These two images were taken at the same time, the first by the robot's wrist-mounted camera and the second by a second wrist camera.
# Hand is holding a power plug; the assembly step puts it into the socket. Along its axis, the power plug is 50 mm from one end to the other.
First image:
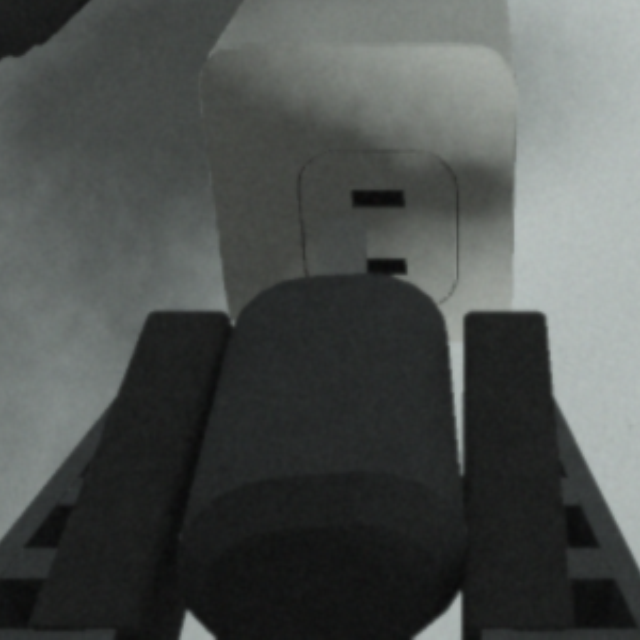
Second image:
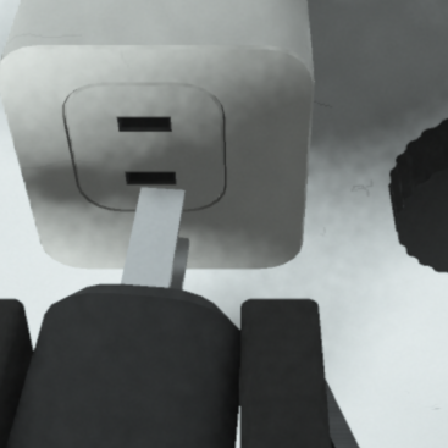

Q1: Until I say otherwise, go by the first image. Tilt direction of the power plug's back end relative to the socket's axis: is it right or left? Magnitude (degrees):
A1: right, 4°

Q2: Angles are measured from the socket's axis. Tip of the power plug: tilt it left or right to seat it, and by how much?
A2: Right by 4°

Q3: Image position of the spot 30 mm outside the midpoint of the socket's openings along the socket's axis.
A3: (356, 386)

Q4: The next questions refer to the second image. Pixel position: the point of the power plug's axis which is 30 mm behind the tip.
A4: (128, 425)

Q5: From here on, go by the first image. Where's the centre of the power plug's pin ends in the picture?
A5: (348, 258)

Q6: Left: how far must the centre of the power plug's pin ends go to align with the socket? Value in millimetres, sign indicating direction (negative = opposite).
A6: -4

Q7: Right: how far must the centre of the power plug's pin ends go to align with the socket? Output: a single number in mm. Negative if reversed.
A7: 4

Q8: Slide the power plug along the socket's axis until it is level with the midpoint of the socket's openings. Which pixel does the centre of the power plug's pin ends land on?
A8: (356, 217)

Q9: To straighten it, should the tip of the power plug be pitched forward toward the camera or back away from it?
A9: The tip should be pitched forward toward the camera.

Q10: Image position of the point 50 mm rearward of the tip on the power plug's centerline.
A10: (322, 596)

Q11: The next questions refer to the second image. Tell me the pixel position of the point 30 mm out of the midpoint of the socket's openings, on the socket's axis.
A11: (125, 333)

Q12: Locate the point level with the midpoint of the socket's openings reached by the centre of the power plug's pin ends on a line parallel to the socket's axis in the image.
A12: (171, 164)

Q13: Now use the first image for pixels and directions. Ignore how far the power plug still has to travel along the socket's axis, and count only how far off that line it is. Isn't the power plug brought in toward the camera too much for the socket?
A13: Yes

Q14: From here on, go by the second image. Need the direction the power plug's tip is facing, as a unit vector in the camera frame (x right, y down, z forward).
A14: [0.09, -0.67, 0.73]

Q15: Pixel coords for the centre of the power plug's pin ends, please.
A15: (166, 214)

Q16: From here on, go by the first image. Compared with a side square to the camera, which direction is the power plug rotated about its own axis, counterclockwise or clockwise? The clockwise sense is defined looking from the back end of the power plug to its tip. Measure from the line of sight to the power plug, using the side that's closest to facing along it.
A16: counterclockwise

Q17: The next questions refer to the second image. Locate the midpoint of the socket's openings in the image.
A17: (147, 152)

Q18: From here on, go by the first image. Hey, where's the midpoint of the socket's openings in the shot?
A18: (379, 233)

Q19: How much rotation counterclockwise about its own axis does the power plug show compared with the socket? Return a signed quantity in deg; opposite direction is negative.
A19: 0

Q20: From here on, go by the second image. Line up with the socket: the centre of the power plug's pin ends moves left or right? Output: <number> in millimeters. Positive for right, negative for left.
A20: -4

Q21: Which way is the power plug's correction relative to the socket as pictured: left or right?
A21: Left
